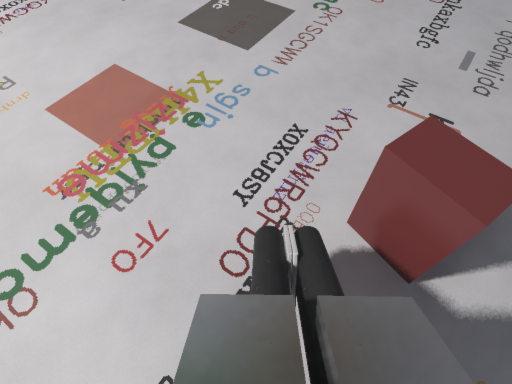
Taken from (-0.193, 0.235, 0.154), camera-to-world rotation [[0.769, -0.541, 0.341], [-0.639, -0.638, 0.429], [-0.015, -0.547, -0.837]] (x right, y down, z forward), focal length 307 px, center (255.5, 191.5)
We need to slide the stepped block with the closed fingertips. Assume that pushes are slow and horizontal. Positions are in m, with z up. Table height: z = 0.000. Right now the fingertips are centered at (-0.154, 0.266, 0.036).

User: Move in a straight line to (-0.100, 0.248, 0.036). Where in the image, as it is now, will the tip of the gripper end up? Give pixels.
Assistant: (403, 203)

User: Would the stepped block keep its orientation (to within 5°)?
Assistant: Yes
